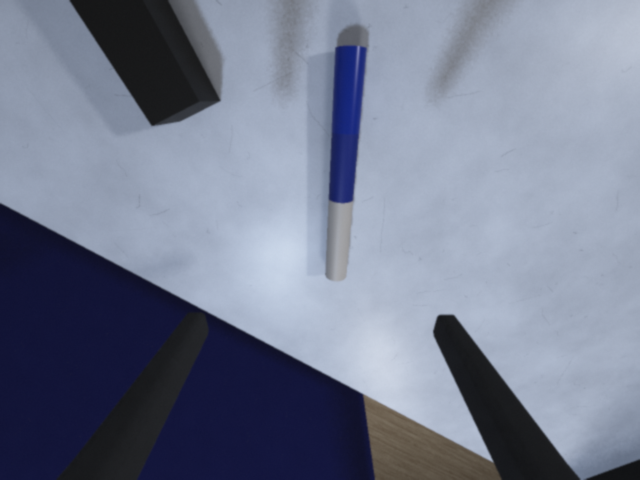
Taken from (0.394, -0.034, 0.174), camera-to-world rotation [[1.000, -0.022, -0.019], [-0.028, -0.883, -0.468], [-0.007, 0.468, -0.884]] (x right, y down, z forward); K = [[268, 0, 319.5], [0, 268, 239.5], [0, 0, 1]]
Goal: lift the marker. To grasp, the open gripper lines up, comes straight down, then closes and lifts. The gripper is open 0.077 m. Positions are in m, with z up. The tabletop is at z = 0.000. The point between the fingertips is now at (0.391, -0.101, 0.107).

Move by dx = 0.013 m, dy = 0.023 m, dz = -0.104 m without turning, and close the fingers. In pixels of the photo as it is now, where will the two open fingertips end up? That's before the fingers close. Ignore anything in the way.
(280, 176) and (401, 176)

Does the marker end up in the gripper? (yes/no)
yes
